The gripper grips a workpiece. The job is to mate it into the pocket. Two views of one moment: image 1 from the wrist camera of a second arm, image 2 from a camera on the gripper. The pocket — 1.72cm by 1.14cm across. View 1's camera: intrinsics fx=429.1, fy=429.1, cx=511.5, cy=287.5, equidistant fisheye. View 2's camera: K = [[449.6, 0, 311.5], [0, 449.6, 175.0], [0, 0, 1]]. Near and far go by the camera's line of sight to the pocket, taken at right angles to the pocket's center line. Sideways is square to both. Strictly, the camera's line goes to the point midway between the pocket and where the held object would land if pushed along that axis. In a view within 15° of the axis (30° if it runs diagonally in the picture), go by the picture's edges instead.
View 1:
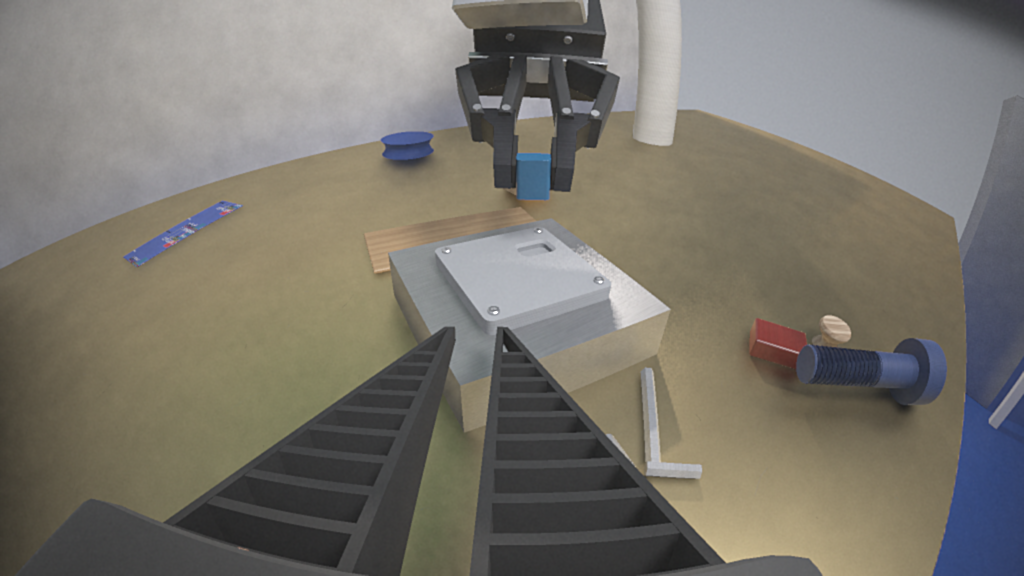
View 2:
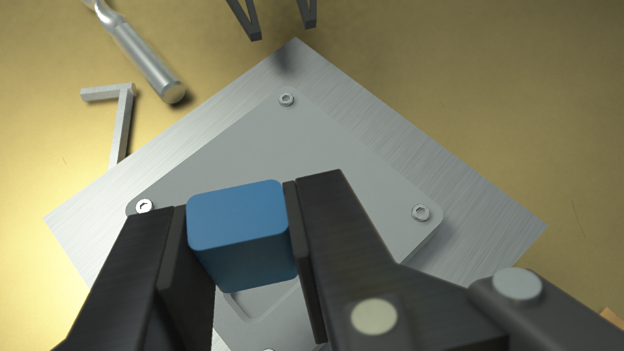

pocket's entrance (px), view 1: (535, 247)
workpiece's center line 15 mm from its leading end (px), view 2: (243, 229)
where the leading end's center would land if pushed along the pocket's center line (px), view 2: (276, 296)
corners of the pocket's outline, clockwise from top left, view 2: (224, 289), (274, 245), (302, 275), (251, 322)
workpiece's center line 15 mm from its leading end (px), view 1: (533, 167)
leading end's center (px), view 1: (532, 195)

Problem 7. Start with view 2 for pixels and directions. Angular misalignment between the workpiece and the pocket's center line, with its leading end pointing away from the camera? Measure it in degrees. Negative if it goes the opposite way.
-3

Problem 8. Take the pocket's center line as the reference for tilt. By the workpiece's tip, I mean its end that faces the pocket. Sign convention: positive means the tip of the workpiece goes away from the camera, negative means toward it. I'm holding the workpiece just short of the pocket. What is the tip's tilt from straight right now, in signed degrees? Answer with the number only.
-3
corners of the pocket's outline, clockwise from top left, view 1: (515, 246), (543, 239), (554, 249), (526, 255)

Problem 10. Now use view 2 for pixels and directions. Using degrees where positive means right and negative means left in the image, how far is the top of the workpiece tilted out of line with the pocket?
3°

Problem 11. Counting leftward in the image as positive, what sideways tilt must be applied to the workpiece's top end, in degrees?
3°
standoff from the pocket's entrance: 27.5 mm
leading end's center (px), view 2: (256, 262)
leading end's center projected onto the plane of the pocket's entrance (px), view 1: (530, 243)

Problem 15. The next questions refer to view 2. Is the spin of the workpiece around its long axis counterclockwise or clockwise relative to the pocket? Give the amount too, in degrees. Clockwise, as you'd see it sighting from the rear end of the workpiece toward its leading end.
clockwise, 31°

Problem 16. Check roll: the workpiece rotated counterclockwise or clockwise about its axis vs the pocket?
clockwise
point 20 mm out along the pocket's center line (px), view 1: (537, 212)
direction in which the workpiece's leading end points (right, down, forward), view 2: [0.06, 0.54, 0.84]

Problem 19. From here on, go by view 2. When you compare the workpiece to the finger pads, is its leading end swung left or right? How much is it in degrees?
left, 2°

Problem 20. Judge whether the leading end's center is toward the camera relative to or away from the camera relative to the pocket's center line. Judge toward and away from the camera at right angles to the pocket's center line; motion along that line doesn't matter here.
toward

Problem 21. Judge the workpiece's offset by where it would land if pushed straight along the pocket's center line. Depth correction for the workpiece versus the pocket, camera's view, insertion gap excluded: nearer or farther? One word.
farther
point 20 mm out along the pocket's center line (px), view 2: (248, 257)
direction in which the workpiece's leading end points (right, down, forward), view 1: [0.01, 0.79, 0.61]
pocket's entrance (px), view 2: (263, 282)
